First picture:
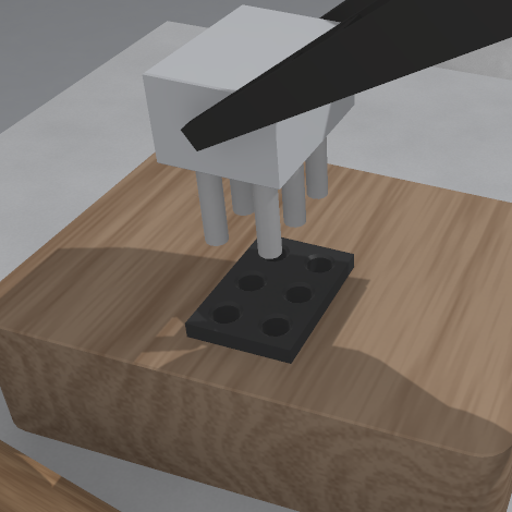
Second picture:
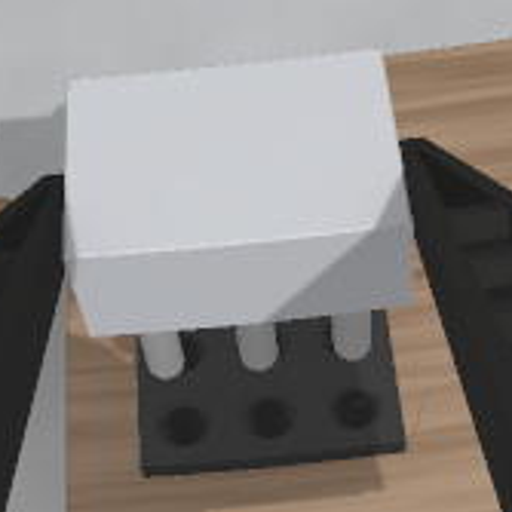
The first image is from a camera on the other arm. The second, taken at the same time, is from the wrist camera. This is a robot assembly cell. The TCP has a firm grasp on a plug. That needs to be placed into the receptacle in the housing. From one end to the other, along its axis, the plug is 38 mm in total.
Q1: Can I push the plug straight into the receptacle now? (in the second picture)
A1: Yes. It's lined up and straight, so slide it straight in.

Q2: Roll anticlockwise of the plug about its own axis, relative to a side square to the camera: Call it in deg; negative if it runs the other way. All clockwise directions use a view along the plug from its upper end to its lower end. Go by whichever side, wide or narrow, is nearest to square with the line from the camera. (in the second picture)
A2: -3.3
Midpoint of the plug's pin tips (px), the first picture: (269, 215)
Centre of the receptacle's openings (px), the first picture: (274, 286)
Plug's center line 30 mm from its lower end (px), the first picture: (259, 87)
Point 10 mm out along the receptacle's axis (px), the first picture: (271, 251)
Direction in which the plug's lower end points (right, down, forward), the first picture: [-0.07, 0.79, 0.61]
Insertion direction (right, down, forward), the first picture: [-0.07, 0.79, 0.61]
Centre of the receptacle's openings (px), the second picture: (266, 379)
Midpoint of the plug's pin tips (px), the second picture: (255, 315)
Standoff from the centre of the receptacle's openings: 19.9 mm
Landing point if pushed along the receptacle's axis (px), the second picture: (266, 380)
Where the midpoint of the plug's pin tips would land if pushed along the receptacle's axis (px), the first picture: (275, 286)
